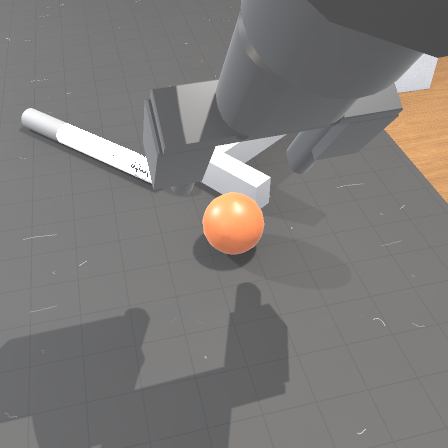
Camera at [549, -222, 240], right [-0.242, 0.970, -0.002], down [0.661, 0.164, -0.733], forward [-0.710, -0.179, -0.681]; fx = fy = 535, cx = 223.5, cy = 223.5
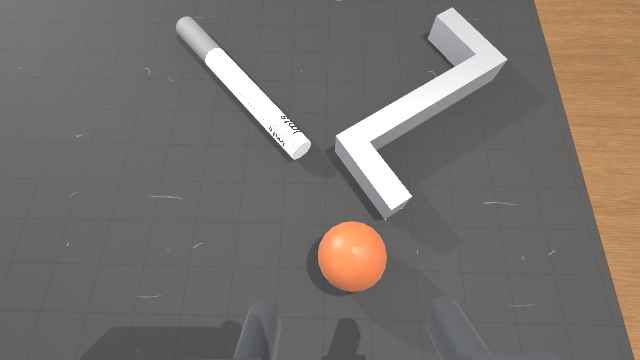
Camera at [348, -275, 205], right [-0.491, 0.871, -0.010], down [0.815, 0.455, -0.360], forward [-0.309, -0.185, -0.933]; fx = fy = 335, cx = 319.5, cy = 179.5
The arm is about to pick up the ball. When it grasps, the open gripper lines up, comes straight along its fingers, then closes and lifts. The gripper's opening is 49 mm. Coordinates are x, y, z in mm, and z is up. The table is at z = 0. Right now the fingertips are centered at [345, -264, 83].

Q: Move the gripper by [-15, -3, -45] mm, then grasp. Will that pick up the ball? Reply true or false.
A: false

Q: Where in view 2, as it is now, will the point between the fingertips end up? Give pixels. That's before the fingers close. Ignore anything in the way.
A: [355, 283]

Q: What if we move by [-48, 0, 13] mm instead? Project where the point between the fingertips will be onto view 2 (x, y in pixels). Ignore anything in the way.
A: [420, 187]

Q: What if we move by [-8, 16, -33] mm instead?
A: [387, 319]

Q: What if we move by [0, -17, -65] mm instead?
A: [314, 297]

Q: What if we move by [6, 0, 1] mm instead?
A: [345, 334]

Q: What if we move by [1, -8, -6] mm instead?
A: [329, 308]

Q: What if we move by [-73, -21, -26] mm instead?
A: [378, 152]

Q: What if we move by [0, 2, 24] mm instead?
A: [368, 324]

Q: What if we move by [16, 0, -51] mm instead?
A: [328, 347]
